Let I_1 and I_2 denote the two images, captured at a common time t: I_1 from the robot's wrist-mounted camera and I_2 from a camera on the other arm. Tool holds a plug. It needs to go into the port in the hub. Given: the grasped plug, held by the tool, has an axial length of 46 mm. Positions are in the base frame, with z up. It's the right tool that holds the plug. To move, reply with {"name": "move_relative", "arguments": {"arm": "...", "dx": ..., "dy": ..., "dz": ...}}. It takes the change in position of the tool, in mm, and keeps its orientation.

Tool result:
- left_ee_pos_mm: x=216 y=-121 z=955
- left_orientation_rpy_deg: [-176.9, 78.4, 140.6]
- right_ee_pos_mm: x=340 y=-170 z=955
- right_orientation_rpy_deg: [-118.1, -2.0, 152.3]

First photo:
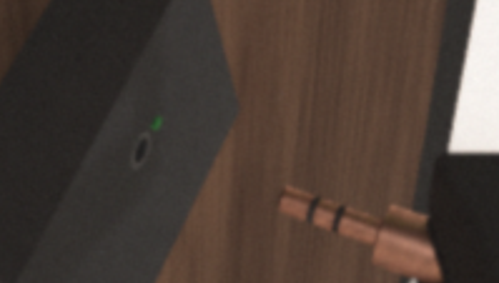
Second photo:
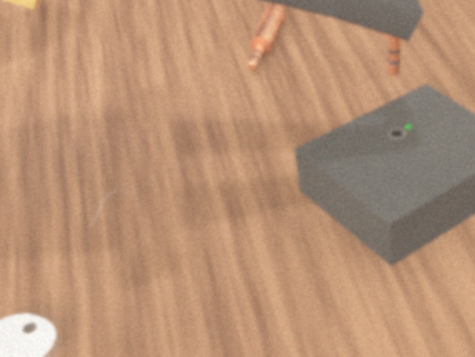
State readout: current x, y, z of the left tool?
x=216 y=-121 z=955
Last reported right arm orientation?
[-118.1, -2.0, 152.3]
